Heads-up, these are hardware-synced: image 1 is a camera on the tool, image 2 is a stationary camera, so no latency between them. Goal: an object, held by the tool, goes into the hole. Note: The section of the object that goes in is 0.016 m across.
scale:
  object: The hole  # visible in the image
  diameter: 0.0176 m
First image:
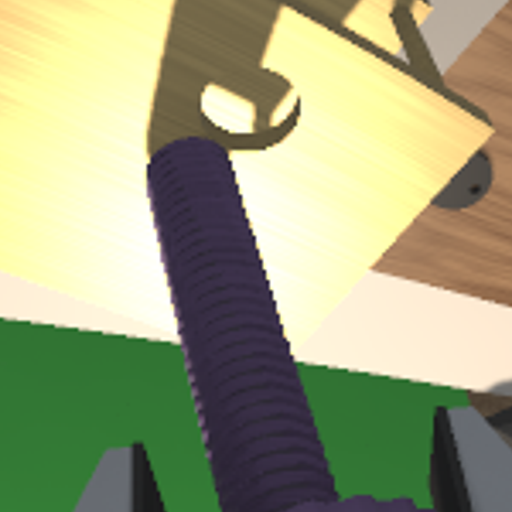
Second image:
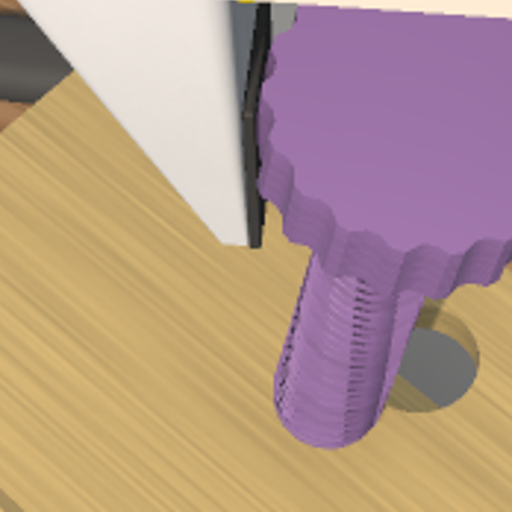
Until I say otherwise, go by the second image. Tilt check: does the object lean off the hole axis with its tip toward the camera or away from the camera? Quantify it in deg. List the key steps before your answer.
Tip at (326, 397)
50 mm back along its center line: (377, 249)
If it were straight, that would be at (322, 201)
The difference has a component of 44.3 px toward the camera
At about 6.68 px/mm, that's 44.3 / 6.68 = 6.6 mm
Its tail end leans asin(6.6 / 50) = 8° that way, so its tip points away from the camera
Answer: Away, 8°

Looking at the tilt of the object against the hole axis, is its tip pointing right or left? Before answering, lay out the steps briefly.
Tip at (326, 397)
50 mm back along its center line: (377, 249)
If it were straight, that would be at (322, 201)
The difference has a component of 55.1 px right
At about 7.85 px/mm, that's 55.1 / 7.85 = 7.0 mm
Its tail end leans asin(7.0 / 50) = 8° that way, so its tip points left
Answer: Left

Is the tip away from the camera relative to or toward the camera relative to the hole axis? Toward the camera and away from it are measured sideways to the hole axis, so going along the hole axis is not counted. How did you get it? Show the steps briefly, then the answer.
The second image: tip at (326, 397), hole at (418, 357)
The first image: tip at (187, 169), hole at (250, 110)
Let g be the gap along the axis, d the offset away from the second image's camera, and s the offset to the right in the second image
s ≈ -12.9 mm
In the second image it looks -5.7 mm out along the axis: 0.5 g + 0.86 d + 0.03 s = -5.7
In the first image it looks 9.3 mm out along the axis: 0.51 g - 0.86 d - 0.08 s = 9.3
Solving: g = 2.9 mm, d = -7.9 mm
Answer: Toward
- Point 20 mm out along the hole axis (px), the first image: (256, 174)
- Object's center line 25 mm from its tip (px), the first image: (213, 268)
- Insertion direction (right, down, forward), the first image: [-0.13, -0.78, 0.61]
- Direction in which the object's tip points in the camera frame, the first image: [-0.28, -0.82, 0.49]
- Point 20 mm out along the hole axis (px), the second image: (419, 283)
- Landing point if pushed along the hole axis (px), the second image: (327, 407)
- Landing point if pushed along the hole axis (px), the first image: (187, 161)

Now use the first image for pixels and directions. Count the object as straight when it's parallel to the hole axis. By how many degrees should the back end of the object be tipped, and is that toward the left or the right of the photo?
9°, toward the left.

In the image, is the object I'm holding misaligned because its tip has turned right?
No
